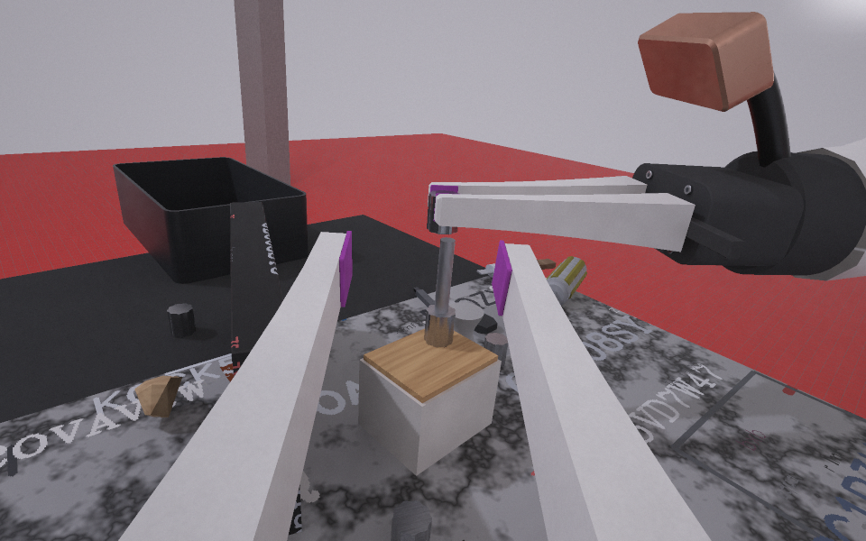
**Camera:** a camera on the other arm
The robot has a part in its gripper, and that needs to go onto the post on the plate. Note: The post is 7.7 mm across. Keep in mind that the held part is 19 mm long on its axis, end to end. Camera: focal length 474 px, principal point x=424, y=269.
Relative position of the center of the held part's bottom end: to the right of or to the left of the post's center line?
Left

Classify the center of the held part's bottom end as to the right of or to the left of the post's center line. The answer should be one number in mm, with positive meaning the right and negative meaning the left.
-3.4

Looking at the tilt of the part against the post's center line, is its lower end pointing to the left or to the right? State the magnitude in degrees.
1 degree right

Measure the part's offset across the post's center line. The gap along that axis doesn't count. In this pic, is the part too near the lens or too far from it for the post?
Too far

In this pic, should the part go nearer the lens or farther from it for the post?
Nearer

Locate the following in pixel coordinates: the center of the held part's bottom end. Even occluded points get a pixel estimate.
x=442, y=229

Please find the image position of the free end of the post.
x=447, y=239

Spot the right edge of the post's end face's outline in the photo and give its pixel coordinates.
x=455, y=240

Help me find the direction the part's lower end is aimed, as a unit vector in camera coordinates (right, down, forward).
[-0.06, 0.92, 0.40]

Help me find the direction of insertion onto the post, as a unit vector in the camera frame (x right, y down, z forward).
[-0.07, 0.92, 0.39]

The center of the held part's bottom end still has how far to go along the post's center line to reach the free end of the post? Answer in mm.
3.8 mm

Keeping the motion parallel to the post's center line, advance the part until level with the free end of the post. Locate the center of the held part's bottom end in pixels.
x=441, y=236
